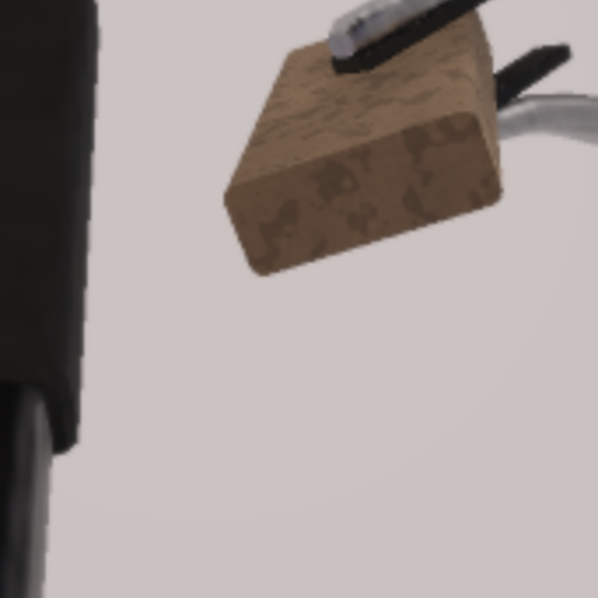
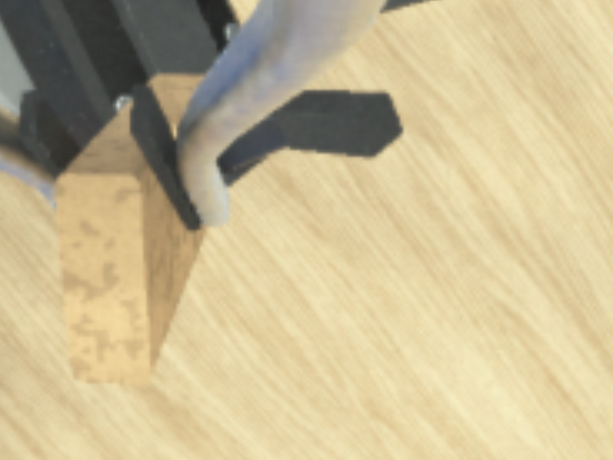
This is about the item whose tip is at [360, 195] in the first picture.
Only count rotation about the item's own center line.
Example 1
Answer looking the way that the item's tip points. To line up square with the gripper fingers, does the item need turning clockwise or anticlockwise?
anticlockwise
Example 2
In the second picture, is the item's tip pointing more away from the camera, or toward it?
away
